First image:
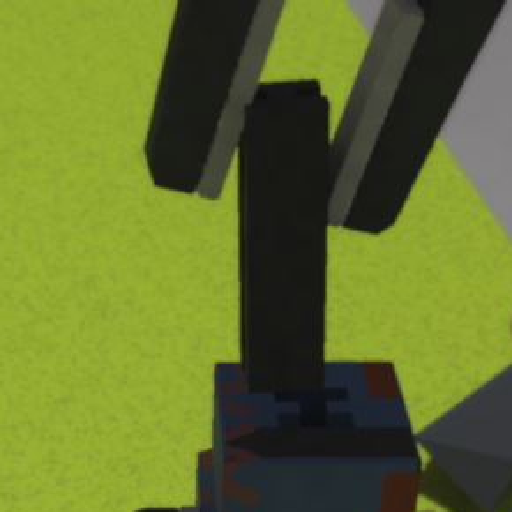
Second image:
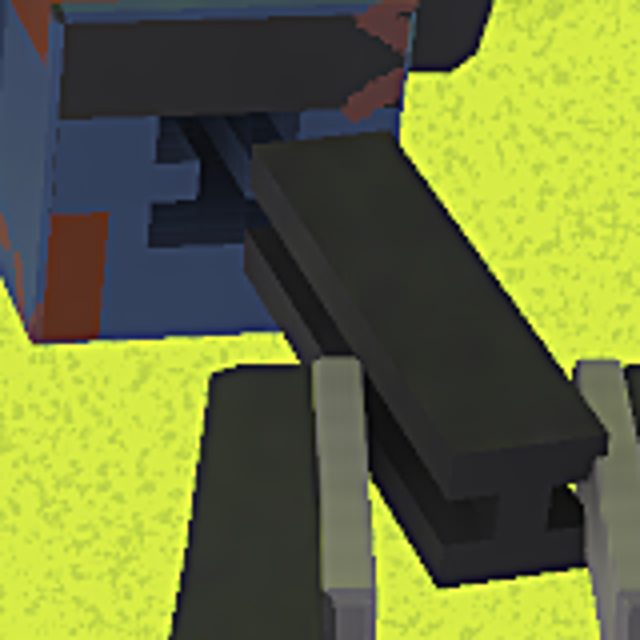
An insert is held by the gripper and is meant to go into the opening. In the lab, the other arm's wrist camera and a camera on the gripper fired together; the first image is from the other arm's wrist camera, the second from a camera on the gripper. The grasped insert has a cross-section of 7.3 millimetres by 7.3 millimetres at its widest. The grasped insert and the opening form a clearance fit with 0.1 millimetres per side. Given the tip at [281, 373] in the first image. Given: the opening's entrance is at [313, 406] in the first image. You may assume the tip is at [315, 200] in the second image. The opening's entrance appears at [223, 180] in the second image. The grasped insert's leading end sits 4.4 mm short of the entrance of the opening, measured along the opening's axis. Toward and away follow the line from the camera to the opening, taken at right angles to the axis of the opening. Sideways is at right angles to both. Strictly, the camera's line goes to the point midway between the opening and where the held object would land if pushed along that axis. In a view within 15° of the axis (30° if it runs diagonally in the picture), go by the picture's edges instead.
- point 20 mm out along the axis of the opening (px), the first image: [328, 222]
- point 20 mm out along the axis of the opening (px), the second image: [338, 371]
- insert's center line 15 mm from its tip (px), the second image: [421, 358]
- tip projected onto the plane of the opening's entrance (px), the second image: [291, 162]
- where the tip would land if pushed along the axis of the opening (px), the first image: [278, 411]

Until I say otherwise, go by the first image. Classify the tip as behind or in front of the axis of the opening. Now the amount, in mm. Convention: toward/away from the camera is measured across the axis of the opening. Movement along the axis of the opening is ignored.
1 mm in front

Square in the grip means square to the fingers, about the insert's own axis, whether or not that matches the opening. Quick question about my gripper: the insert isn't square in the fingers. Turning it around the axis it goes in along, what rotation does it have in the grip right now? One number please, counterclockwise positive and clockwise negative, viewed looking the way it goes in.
-4°

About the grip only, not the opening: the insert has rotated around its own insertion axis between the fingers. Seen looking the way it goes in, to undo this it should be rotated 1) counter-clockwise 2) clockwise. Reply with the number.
1

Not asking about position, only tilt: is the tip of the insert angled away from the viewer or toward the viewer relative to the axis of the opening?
toward

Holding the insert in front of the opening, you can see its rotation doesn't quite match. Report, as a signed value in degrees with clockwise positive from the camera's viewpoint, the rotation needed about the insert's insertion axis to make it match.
+3 degrees

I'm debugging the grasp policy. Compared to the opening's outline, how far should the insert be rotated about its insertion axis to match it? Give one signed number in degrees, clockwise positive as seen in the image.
3°

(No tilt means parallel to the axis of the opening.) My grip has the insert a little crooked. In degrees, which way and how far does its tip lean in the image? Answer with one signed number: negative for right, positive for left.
-3°

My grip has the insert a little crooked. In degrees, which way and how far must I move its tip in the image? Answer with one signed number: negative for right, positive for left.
3°
